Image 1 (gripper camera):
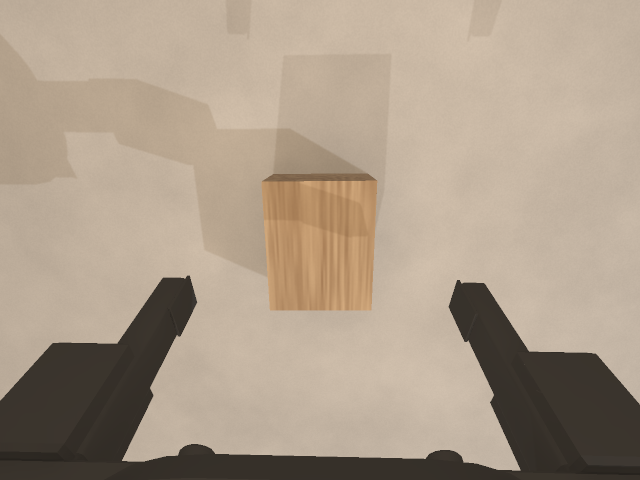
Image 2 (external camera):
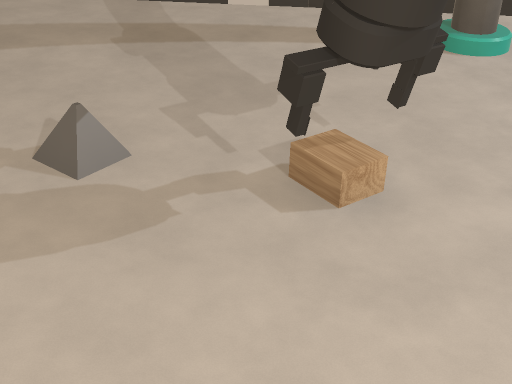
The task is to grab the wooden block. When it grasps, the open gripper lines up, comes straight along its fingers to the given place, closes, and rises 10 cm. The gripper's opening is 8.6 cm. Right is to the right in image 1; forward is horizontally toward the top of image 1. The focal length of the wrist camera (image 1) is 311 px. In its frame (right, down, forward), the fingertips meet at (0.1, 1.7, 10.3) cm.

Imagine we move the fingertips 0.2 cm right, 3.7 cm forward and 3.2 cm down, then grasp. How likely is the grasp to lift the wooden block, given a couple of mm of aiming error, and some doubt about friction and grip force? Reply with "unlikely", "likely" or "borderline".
borderline

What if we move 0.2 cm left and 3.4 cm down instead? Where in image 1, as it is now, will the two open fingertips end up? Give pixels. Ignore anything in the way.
(220, 254) and (417, 257)

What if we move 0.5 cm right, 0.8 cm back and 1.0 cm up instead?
(201, 325) and (478, 331)

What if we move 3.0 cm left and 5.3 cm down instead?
(176, 240) and (349, 243)

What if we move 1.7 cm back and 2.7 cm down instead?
(223, 295) and (422, 298)

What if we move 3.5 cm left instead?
(90, 288) and (347, 292)

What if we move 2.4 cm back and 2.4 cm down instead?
(223, 314) and (423, 318)

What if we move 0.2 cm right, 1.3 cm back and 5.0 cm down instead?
(241, 267) and (414, 270)
